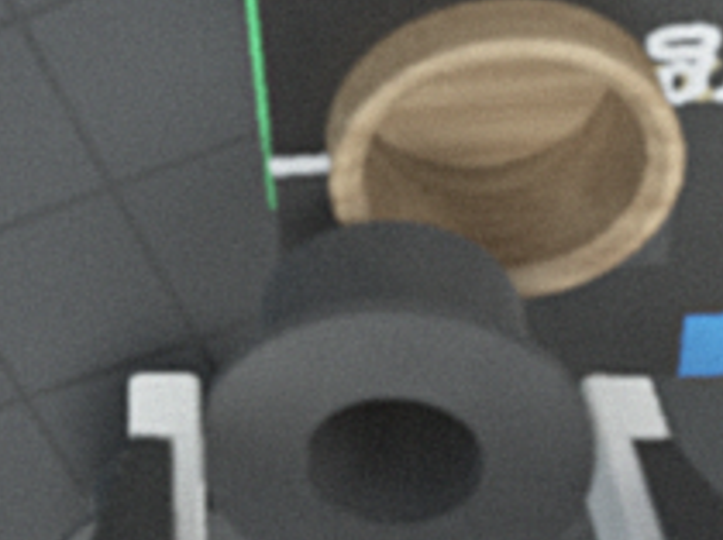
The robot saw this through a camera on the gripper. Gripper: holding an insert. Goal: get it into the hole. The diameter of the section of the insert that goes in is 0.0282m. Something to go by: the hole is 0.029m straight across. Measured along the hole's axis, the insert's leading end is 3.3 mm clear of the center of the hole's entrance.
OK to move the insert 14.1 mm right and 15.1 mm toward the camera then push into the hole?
No. Swing the insert's tail end 2.9° right and 5.8° away from the camera, pivoting on its leading end. Then make that move, and slide it straight in.
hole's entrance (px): (505, 181)
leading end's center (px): (389, 323)
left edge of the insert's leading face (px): (260, 335)
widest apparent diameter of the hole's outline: 290 px
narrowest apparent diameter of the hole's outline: 210 px
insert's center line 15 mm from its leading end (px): (392, 424)
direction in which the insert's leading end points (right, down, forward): [0.13, -0.53, 0.84]
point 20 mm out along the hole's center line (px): (536, 325)
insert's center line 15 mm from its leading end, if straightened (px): (401, 433)
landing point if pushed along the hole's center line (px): (386, 301)
